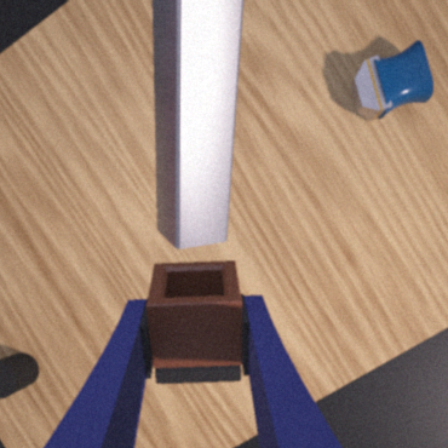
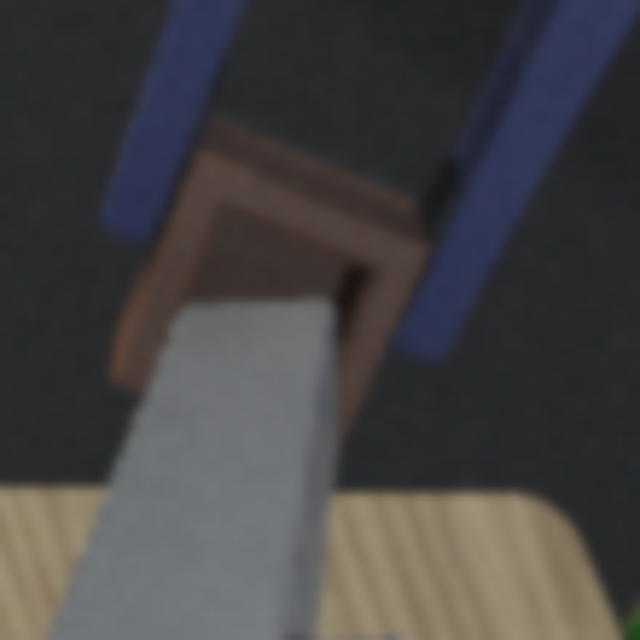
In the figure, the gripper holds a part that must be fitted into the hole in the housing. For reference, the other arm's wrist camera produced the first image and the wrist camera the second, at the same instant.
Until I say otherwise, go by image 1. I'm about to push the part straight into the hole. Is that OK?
No. Swing the part's rear end 4.3° left, pivoting on its tip. Roll it 25.3° clockwise, as seen from its rear end. Move the part 3.1 mm toward the camera. Then guide it straight in.
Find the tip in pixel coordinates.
[191, 234]
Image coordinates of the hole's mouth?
[194, 280]
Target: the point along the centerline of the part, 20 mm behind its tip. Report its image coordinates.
[193, 158]
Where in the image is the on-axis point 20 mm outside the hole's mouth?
[190, 211]
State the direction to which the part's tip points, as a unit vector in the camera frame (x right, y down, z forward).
[-0.04, 0.83, 0.56]
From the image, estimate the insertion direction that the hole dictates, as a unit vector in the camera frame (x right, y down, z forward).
[0.04, 0.83, 0.56]
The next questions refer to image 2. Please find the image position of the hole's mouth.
[267, 316]
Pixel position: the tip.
[259, 379]
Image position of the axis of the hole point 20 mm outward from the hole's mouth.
[270, 371]
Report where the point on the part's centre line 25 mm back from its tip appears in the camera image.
[241, 452]
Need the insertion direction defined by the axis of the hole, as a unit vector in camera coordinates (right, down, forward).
[0.03, -0.46, 0.89]
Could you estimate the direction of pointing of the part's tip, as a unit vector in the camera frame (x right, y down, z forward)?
[0.10, -0.44, 0.89]
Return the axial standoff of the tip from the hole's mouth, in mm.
12.5 mm
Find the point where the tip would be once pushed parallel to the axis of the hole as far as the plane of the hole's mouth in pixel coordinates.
[258, 345]
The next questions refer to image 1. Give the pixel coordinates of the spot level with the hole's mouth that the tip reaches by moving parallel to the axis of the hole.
[193, 275]
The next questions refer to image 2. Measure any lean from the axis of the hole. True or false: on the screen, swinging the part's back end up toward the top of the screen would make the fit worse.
True
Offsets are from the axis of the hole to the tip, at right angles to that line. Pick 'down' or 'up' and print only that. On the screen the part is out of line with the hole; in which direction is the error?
down
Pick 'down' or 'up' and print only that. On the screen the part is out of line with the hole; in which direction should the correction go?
up
